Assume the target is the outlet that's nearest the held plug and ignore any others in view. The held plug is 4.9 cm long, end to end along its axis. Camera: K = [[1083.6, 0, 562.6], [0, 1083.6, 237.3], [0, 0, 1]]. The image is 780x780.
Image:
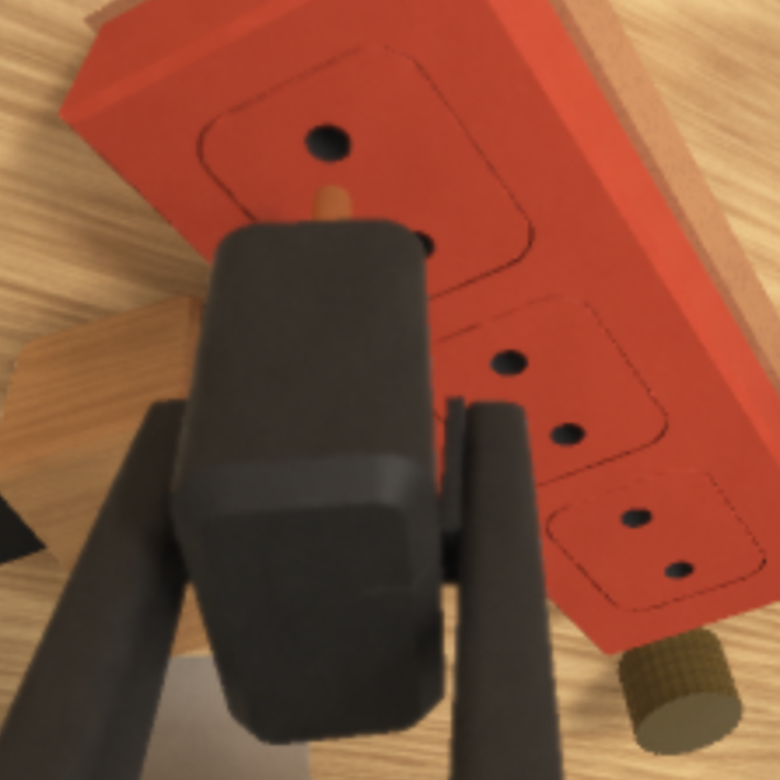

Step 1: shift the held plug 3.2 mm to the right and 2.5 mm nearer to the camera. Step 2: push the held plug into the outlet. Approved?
Not yet. Swing the held plug's tail end 3 degrees to the left and 2 degrees further from the camera, pivoting on its tip. Turn it 30 degrees anticlockwise, as seen from its tail end. Then make that move, and push it straight in.
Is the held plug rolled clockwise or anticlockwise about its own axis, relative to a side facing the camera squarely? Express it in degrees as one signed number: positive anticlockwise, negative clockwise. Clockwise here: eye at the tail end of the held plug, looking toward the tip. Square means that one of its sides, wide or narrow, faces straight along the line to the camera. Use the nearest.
6
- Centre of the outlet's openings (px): (372, 197)
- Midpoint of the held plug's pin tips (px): (338, 262)
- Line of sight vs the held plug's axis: 40 degrees
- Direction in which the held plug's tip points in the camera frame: [-0.13, -0.63, 0.77]
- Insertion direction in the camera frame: [-0.07, -0.65, 0.75]
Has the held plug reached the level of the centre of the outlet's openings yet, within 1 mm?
No
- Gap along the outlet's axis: 9.9 mm
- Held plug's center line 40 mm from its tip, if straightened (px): (300, 555)
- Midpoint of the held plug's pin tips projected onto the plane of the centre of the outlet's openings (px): (345, 209)
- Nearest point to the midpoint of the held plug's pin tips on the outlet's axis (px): (367, 249)
